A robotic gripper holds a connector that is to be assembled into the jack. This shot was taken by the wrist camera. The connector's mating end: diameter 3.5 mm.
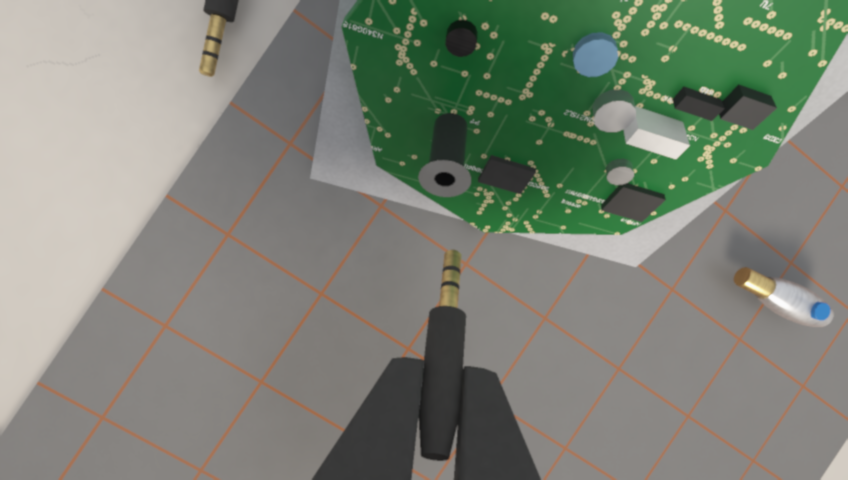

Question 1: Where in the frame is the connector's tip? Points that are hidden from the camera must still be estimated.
(453, 253)
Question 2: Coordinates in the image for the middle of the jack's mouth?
(444, 179)
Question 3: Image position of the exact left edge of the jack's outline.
(434, 178)
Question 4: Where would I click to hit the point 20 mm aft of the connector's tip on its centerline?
(444, 345)
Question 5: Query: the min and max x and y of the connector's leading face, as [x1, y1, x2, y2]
[447, 249, 459, 256]
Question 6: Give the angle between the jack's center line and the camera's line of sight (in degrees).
47°
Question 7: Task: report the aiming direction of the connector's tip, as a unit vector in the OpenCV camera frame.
[0.11, -0.80, 0.59]
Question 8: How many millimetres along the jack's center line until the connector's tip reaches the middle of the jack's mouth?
8 mm
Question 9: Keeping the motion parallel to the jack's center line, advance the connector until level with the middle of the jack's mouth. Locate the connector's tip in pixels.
(455, 222)
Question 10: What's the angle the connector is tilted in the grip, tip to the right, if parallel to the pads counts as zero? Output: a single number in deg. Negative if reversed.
0
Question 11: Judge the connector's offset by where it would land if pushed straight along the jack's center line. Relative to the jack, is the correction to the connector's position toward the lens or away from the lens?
Toward the lens
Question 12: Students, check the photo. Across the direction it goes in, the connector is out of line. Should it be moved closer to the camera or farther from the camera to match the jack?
Closer
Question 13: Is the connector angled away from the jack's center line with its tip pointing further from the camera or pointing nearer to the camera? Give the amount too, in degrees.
0°
